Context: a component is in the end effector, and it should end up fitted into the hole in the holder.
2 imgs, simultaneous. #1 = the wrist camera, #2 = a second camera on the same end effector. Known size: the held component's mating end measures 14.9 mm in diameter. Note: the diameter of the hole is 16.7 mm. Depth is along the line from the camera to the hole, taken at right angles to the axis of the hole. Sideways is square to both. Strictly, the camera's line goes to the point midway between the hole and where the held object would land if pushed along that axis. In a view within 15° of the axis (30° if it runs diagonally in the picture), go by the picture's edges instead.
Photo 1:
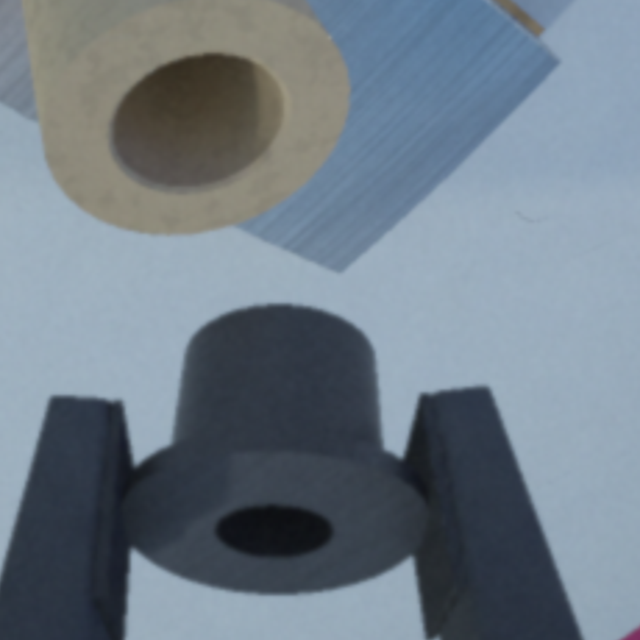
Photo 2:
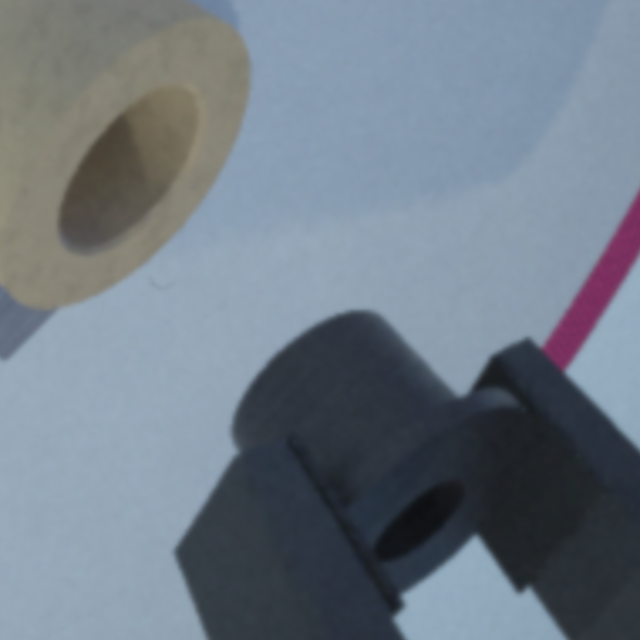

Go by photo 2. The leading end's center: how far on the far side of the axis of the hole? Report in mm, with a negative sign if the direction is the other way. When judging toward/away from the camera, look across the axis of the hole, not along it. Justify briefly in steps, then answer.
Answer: Photo 2: leading end at [313, 387], hole at [135, 172]
Photo 1: leading end at [279, 366], hole at [201, 127]
Let g be the gap along the axis, d the offset away from photo 2's camera, and s the offset downward in photo 2
s ≈ 4.2 mm
In photo 2 it looks 23.5 mm out along the axis: 0.87 g + 0.49 d - 0.01 s = 23.5
In photo 1 it looks -1.6 mm across the axis (right is positive): 0.56 d - 0.83 s = -1.6
Solving: g = 25.2 mm, d = 3.4 mm
Answer: 3.4

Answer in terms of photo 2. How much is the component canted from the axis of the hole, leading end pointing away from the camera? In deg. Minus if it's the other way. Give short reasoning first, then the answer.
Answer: If it were straight, the component would be seen about 74° from end-on
It's seen about 56° from end-on
Its tail end leans 74 - 56 = 18° toward the camera, so its leading end points away from the camera
Answer: 18

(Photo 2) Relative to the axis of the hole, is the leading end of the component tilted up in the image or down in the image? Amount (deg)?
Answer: up, 7 degrees
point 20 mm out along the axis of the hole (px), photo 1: [263, 278]
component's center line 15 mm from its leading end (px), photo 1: [274, 518]
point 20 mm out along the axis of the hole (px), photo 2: [296, 300]
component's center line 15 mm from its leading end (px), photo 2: [411, 511]
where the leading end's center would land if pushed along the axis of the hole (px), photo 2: [118, 221]
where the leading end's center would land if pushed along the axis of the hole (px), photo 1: [200, 168]

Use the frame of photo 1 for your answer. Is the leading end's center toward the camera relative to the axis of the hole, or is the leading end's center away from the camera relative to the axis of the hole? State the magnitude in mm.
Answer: away, 5.3 mm

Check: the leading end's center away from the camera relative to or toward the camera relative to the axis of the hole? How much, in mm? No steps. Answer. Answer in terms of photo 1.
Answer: away, 5.3 mm

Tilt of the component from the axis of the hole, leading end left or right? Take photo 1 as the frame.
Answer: right
